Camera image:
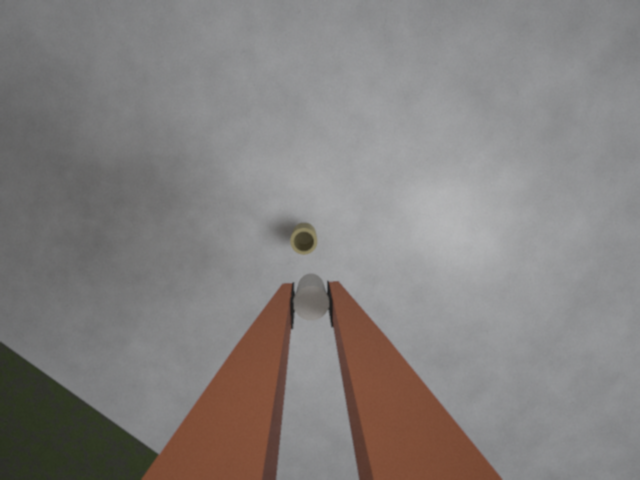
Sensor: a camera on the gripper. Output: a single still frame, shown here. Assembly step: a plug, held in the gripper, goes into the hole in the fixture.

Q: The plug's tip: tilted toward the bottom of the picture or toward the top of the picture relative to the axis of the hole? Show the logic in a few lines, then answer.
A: Tip at (310, 286)
30 mm back along its center line: (311, 303)
If it were straight, that would be at (311, 308)
The difference has a component of 5.0 px toward the top of the picture
At about 1.97 px/mm, that's 5.0 / 1.97 = 2.5 mm
Its tail end leans asin(2.5 / 30) = 5° that way, so its tip points toward the bottom of the picture
Answer: Down
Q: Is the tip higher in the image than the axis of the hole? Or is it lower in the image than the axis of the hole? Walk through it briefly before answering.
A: Tip at (310, 286), hole at (303, 241)
Gap along the axis ≈ 73.4 mm
Pushed straight in, it lands at (309, 255)
Its miss has a component of 14.1 px toward the bottom of the picture
Scale that way ≈ 1.17 px/mm
Offset = 14.1 / 1.17 = 12.1 mm
Answer: Lower
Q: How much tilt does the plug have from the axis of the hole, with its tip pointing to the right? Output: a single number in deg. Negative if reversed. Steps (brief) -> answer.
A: Tip at (310, 286)
30 mm back along its center line: (311, 303)
If it were straight, that would be at (311, 308)
The difference has a component of 0.5 px to the left
At about 2.1 px/mm, that's 0.5 / 2.1 = 0.2 mm
Its tail end leans asin(0.2 / 30) = 0° that way
Answer: 0
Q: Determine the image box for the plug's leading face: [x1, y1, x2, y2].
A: [297, 273, 323, 298]
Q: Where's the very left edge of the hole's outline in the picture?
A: (293, 241)
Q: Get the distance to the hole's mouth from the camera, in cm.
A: 23.4 cm
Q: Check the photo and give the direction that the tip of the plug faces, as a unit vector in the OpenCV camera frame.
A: [-0.04, -0.10, 0.99]
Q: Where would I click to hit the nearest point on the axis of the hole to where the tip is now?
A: (302, 266)
